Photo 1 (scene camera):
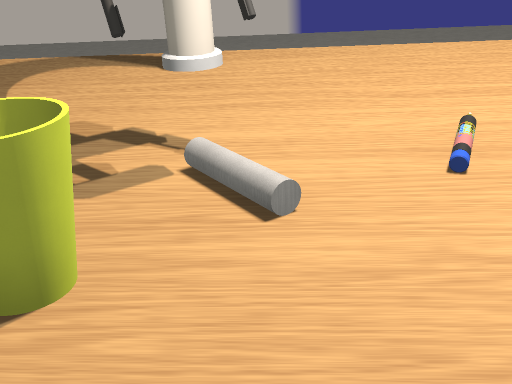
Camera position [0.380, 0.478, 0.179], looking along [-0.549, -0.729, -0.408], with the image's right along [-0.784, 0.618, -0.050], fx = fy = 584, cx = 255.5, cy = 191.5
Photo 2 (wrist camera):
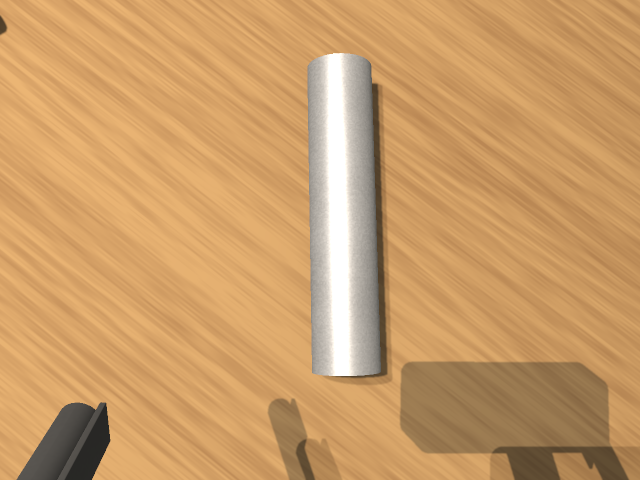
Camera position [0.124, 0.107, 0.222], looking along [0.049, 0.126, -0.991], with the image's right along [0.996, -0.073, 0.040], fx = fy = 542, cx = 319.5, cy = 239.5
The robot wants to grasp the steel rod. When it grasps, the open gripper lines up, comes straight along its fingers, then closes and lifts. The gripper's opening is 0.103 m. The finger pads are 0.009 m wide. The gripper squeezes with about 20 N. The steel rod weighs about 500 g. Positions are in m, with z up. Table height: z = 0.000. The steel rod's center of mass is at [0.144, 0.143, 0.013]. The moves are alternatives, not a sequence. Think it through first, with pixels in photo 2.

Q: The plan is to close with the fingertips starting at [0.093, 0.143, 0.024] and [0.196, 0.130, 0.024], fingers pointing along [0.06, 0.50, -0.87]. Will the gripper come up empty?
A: Open fingertips: [208, 218] and [485, 233]
Their height above the table: 0.024 m
Way in: clear.
The fingers overlap it by 0.005 m from their tips.
They meet a corner or a slope.
That's too steep for friction to hold.
Answer: Yes.

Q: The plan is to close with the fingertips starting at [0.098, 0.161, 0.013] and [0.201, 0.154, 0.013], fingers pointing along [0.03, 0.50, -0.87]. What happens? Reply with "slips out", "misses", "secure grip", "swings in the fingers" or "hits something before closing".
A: Open fingertips: [222, 176] and [481, 176]
Their height above the table: 0.013 m
Way in: clear.
The fingers overlap it by 0.018 m from their tips.
Width at the pads: 0.025 m
Once gripped, the pads press on it head-on.
Weight: about 500 g
Center of mass: [342, 214]
The pads can hold that.
Answer: secure grip
